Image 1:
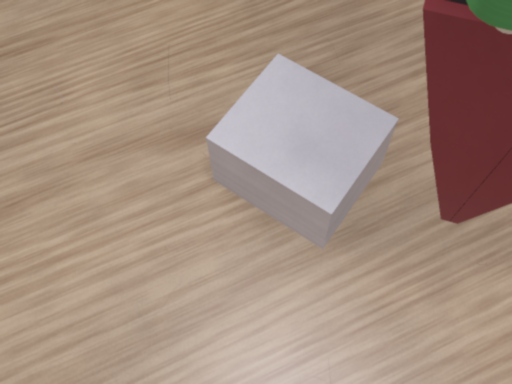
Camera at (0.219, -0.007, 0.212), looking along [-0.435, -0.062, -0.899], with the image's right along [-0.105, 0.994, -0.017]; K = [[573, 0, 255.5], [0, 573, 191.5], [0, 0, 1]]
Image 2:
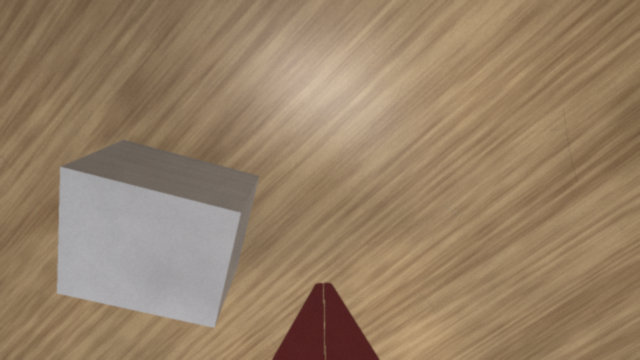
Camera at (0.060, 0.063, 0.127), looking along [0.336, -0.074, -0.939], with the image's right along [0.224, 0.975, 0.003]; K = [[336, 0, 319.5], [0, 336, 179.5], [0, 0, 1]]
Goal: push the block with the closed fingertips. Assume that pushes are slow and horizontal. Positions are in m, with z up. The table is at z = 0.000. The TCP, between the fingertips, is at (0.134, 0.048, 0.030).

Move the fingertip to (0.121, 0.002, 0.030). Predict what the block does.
It slides, and turns clockwise by about 15° (seen from above).

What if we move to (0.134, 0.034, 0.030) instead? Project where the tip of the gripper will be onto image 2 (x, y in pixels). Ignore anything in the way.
(285, 294)

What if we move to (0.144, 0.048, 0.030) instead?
(329, 310)

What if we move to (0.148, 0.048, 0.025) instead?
(332, 310)
